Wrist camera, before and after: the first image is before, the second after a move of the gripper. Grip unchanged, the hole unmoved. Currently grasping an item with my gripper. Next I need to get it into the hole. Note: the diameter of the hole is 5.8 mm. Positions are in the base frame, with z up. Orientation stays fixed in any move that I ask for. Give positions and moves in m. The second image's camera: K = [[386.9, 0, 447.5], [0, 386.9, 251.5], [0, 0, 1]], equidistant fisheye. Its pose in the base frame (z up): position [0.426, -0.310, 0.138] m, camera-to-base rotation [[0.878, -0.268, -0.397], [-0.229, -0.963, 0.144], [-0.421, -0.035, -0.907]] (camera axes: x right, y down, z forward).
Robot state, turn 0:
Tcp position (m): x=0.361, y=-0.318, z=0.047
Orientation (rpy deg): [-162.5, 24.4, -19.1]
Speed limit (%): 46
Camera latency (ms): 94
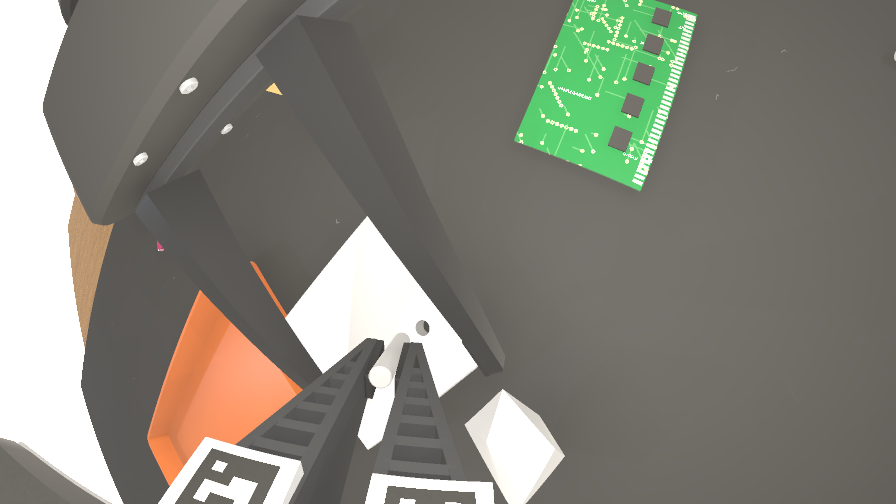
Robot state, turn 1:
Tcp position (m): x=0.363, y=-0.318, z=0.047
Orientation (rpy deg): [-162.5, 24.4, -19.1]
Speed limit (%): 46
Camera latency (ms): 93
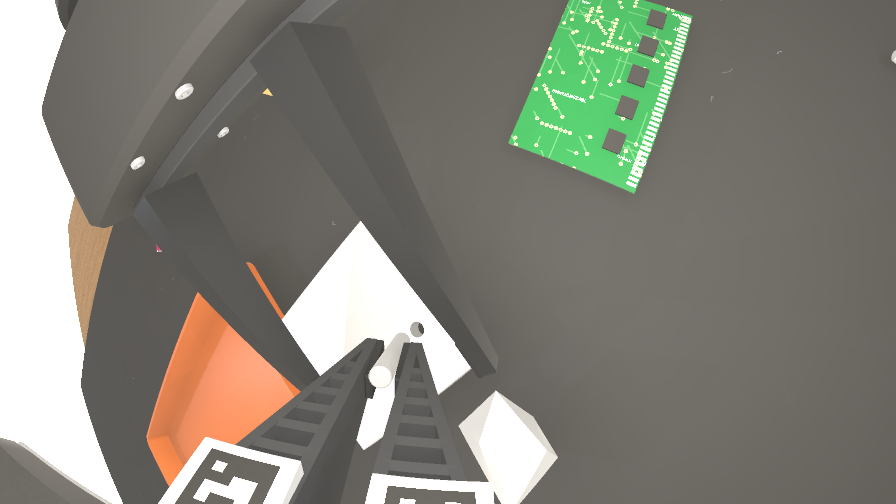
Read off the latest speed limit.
46%

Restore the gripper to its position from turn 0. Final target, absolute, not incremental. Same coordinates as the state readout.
x=0.361, y=-0.318, z=0.047

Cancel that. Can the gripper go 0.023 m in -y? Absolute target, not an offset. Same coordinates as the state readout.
x=0.363, y=-0.341, z=0.047
